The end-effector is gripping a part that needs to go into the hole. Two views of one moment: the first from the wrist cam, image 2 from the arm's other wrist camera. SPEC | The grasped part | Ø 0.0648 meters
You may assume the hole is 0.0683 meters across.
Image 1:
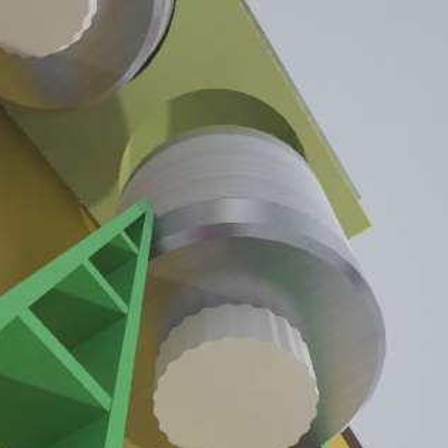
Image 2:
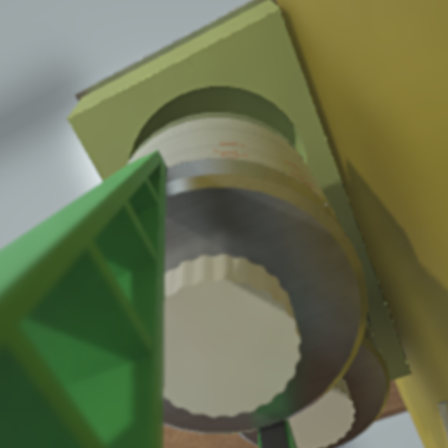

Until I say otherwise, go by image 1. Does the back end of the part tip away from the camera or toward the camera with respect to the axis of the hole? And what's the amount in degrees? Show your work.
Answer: Leading end at (220, 231)
50 mm back along its center line: (227, 314)
If it were straight, that would be at (222, 304)
The difference has a component of 10.3 px away from the camera
At about 3.69 px/mm, that's 10.3 / 3.69 = 2.8 mm
Its back end leans asin(2.8 / 50) = 3° that way, so its leading end points toward the camera
Answer: Away, 3°

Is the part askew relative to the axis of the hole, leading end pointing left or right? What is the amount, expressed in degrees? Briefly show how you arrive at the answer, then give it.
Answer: Leading end at (220, 231)
50 mm back along its center line: (227, 314)
If it were straight, that would be at (222, 304)
The difference has a component of 4.8 px right
At about 4.17 px/mm, that's 4.8 / 4.17 = 1.2 mm
Its back end leans asin(1.2 / 50) = 1° that way, so its leading end points left
Answer: Left, 1°

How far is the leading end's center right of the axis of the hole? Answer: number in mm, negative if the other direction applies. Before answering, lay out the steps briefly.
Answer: Leading end at (220, 231), hole at (213, 189)
Gap along the axis ≈ 38.5 mm
Pushed straight in, it lands at (219, 193)
Its miss has a component of 5.5 px right
Scale that way ≈ 2.78 px/mm
Offset = 5.5 / 2.78 = 2.0 mm
Answer: 2.0

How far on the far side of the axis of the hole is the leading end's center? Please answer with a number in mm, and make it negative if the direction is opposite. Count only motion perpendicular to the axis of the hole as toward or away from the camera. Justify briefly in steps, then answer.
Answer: Image 1: leading end at (220, 231), hole at (213, 189)
Image 2: leading end at (214, 214), hole at (216, 179)
Let g be the gap along the axis, d the offset away from image 1's camera, and s the offset to the right in image 1
s ≈ 2.0 mm
In image 1 it looks 12.3 mm out along the axis: 0.29 g + 0.96 d - 0.01 s = 12.3
In image 2 it looks 10.8 mm out along the axis: 0.33 g - 0.92 d - 0.22 s = 10.8
Solving: g = 37.9 mm, d = 1.4 mm
Answer: 1.4
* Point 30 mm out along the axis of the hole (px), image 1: (213, 217)
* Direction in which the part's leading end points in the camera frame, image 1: [0.02, -0.56, 0.83]
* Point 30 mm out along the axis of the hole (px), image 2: (219, 209)
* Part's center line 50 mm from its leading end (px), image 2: (216, 279)
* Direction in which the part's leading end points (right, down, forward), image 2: [0.06, -0.46, 0.88]
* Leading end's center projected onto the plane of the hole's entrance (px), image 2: (212, 175)
